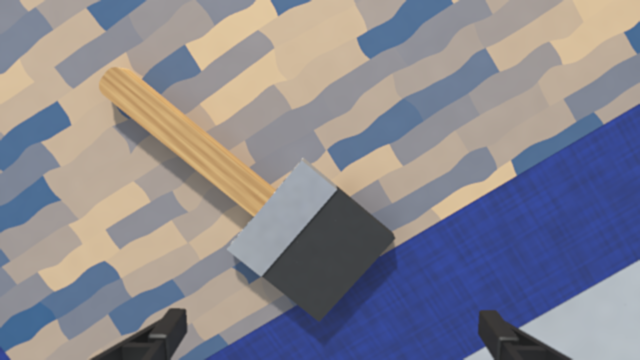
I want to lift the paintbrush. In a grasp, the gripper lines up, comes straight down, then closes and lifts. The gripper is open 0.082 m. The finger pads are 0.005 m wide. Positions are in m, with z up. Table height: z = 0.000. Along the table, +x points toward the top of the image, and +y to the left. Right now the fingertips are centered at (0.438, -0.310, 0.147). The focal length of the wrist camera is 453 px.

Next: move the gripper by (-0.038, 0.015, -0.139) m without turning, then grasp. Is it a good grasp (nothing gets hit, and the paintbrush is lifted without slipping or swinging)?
No.
